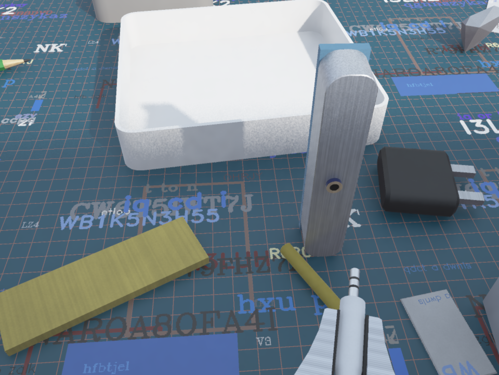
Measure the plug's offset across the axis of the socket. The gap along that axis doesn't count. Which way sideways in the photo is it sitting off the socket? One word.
right
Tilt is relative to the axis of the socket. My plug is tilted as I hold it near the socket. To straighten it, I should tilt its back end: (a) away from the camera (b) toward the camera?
a
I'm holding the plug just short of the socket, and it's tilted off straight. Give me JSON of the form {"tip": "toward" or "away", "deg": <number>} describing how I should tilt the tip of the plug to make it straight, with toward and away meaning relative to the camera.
{"tip": "toward", "deg": 4.3}
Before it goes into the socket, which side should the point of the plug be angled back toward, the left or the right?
It should be angled back toward the left.
